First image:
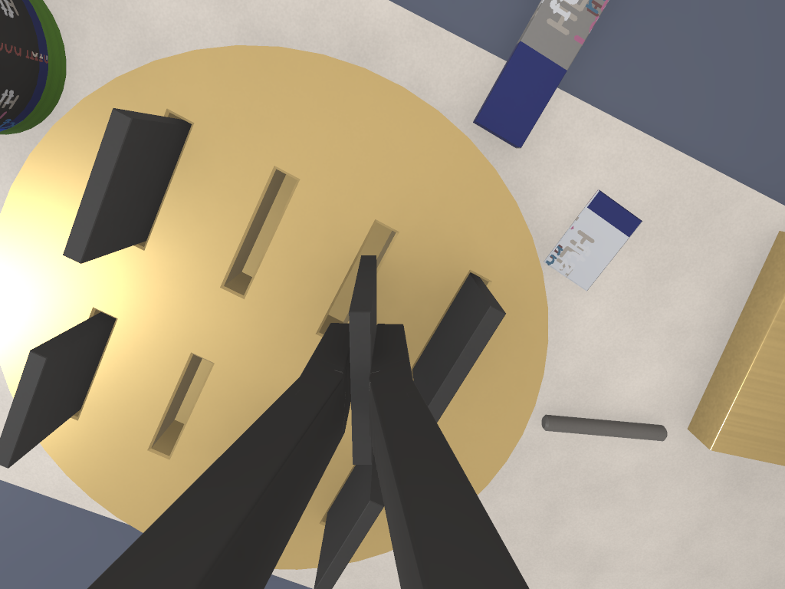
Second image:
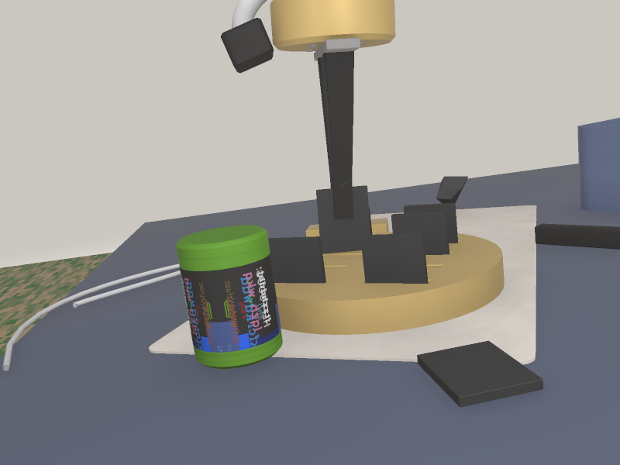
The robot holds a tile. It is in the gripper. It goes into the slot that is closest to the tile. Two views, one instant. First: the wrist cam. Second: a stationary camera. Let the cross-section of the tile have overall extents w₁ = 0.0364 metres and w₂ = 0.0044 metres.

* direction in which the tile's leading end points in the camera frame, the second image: [0.08, 0.98, 0.19]
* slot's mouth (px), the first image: [356, 284]

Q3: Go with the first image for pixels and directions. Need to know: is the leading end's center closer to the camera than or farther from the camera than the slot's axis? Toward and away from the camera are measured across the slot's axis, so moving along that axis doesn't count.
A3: farther

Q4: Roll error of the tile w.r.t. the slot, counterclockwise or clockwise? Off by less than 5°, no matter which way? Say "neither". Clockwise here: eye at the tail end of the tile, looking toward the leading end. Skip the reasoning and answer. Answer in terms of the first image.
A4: counterclockwise
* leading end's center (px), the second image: [346, 251]
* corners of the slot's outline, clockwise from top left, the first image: [376, 222], [396, 232], [337, 342], [318, 333]
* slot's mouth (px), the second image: [334, 255]
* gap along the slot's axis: 1 mm
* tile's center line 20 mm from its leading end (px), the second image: [344, 224]

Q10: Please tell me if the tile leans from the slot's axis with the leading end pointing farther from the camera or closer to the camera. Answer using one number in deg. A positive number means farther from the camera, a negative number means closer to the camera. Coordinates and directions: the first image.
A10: -2

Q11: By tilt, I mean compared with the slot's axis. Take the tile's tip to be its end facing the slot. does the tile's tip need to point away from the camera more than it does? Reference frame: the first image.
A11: yes
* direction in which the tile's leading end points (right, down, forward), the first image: [-0.01, -0.32, 0.95]
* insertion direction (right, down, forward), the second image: [0.12, 0.97, 0.20]
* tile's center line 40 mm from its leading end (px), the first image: [362, 378]
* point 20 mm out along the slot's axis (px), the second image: [331, 228]
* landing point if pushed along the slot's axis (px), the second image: [346, 252]
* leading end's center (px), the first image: [369, 313]
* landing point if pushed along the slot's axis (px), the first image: [369, 312]

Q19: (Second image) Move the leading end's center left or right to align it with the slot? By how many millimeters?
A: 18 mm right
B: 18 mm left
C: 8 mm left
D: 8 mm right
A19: C

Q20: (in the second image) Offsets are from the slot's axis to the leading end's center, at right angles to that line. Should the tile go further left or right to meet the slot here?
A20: left

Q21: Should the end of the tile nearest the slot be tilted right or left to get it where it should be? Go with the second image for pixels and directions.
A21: right

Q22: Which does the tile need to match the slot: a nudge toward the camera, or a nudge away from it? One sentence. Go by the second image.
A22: It needs a nudge toward the camera.
